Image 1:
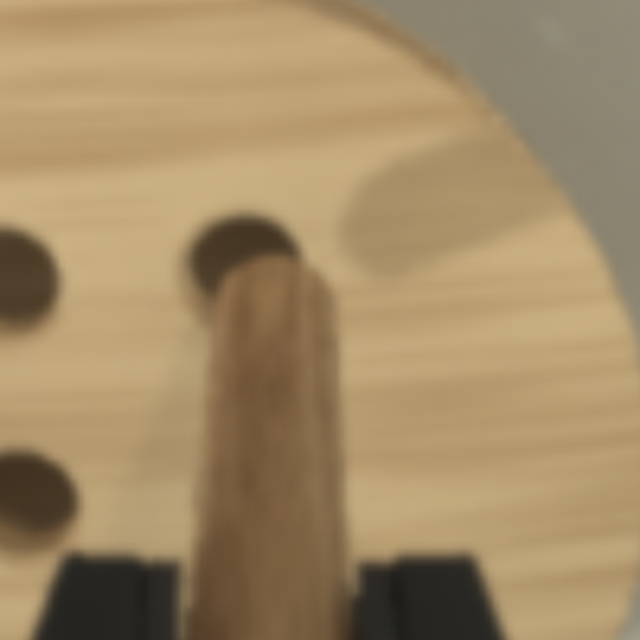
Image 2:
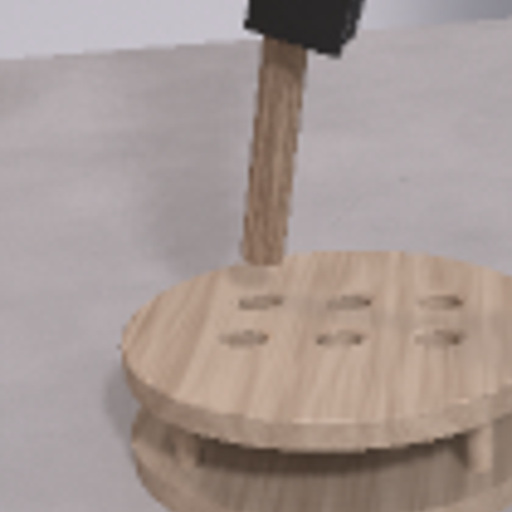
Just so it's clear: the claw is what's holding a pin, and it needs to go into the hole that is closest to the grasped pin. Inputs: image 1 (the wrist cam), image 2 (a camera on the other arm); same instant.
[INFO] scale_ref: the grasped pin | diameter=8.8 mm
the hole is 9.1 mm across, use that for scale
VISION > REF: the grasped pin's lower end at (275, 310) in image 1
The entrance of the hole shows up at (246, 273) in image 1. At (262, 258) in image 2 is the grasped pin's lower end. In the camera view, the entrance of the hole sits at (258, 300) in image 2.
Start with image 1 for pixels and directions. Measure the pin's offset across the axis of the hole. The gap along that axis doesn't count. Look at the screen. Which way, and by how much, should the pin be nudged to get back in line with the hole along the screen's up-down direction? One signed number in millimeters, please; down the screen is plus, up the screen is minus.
-1 mm
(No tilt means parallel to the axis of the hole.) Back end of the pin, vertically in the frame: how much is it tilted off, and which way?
9.9°, down
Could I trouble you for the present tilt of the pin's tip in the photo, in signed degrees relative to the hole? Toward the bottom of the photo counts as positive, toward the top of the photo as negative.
-9.9°
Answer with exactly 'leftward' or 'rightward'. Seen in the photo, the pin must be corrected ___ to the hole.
leftward
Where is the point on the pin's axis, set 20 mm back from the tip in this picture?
(272, 434)
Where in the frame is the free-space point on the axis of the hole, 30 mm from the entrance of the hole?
(242, 380)
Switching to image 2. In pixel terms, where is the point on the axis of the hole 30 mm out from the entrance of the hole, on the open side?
(248, 152)
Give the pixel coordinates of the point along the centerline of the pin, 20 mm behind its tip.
(272, 161)
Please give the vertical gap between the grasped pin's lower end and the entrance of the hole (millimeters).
8
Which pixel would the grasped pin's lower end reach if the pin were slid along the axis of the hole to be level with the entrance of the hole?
(264, 296)
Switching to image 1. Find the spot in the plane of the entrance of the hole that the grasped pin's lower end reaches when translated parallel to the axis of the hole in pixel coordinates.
(274, 284)
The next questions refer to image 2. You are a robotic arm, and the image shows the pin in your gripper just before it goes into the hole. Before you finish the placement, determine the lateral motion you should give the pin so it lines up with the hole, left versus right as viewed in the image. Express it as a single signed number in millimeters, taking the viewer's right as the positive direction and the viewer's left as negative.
-1 mm
